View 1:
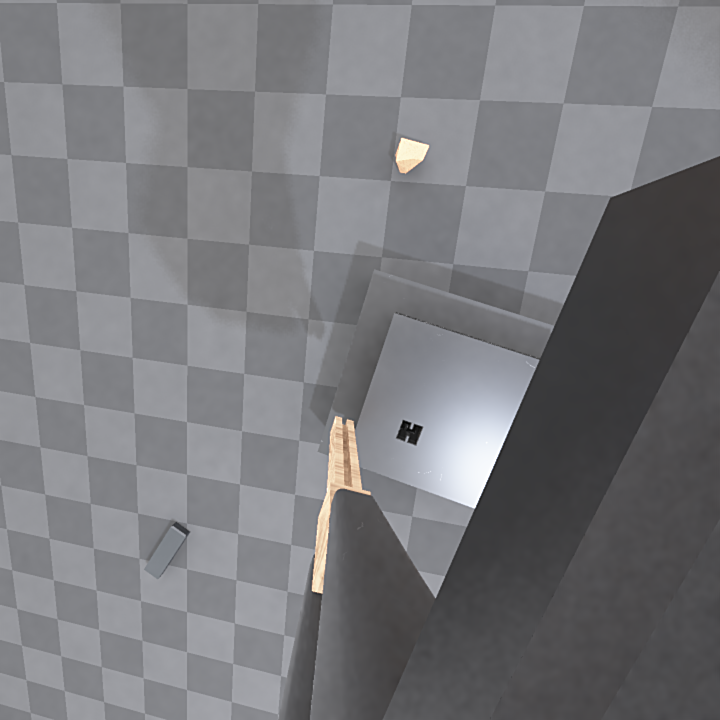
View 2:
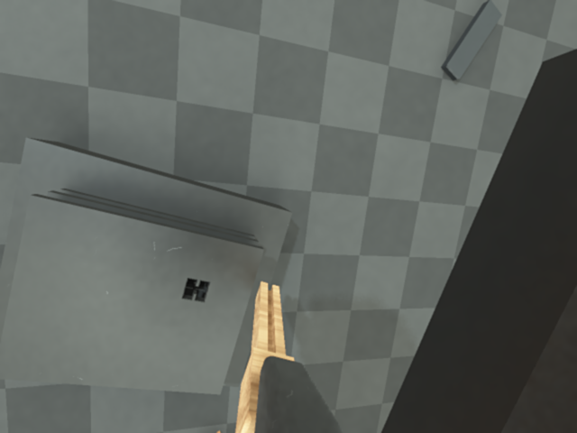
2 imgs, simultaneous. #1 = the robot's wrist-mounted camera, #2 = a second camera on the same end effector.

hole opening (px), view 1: (409, 432)
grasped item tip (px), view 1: (341, 426)
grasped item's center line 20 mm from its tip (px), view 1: (342, 445)
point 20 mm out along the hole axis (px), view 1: (410, 451)
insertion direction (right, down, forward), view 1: [0.13, -0.17, 0.98]
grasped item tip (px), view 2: (267, 292)
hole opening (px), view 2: (196, 290)
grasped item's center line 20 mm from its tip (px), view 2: (267, 310)
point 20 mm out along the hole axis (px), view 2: (195, 309)
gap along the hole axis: 3.9 mm
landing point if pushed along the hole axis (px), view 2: (265, 288)
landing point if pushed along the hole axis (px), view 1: (343, 423)
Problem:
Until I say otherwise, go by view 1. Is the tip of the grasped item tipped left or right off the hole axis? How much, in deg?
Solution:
11 degrees left
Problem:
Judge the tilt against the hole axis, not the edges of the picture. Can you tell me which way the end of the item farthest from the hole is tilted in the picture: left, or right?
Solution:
Right
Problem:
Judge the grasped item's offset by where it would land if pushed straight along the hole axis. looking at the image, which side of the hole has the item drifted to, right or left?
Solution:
left
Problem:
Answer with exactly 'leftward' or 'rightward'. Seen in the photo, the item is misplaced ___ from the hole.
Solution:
leftward
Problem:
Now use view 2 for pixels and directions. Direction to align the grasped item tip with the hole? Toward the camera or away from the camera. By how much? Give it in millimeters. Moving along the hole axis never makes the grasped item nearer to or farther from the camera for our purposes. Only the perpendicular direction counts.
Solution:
8.8 mm toward
